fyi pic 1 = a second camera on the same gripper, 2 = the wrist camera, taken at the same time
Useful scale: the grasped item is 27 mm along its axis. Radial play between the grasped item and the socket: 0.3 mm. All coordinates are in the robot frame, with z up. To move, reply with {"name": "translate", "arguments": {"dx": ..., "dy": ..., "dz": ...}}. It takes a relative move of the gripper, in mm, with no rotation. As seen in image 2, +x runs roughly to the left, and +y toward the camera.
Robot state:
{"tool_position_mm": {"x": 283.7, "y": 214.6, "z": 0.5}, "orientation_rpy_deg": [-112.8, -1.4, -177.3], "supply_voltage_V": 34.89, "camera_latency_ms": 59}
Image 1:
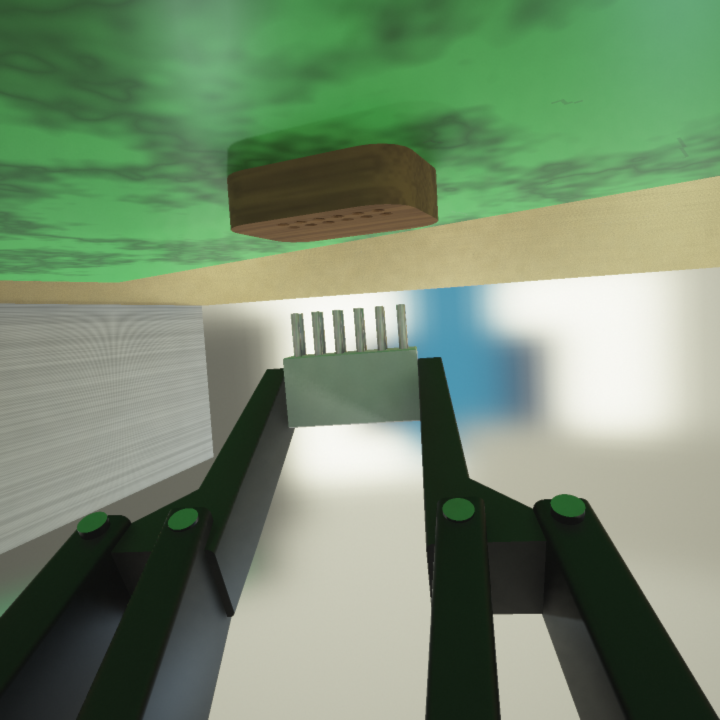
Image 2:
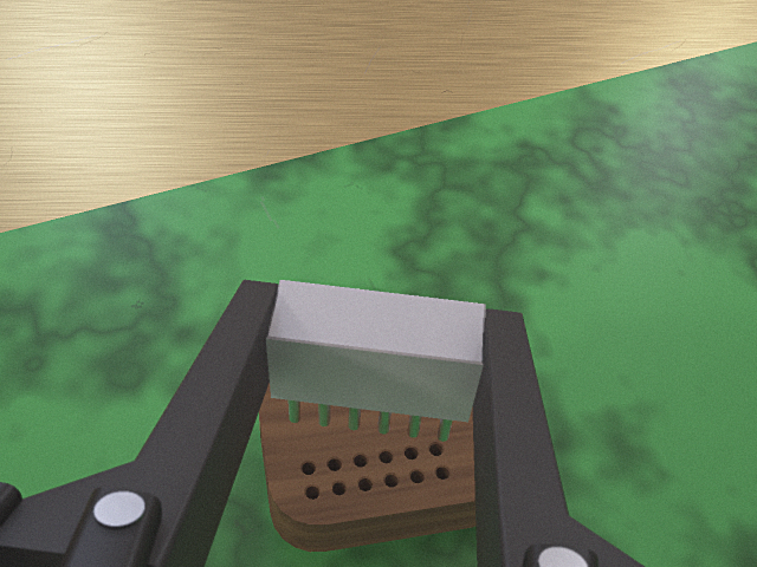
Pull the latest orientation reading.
[-112.8, -1.4, -177.3]

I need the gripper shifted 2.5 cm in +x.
{"name": "translate", "arguments": {"dx": 25.0, "dy": 0.0, "dz": 0.0}}
